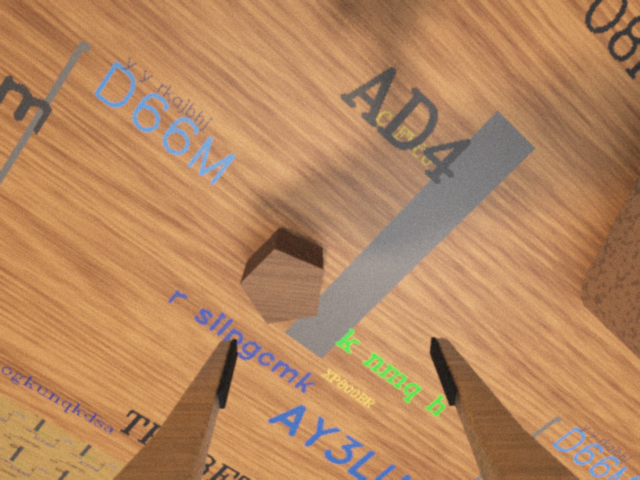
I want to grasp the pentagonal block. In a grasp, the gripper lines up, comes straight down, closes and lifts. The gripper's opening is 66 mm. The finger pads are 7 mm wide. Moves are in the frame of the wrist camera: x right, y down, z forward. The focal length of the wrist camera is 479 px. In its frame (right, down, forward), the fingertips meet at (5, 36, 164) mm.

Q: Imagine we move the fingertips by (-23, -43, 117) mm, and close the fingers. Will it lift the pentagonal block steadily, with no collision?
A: No.

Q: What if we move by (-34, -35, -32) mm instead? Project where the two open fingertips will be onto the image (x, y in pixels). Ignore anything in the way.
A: (94, 244) and (334, 242)

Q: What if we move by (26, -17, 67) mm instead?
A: (315, 280) and (451, 279)
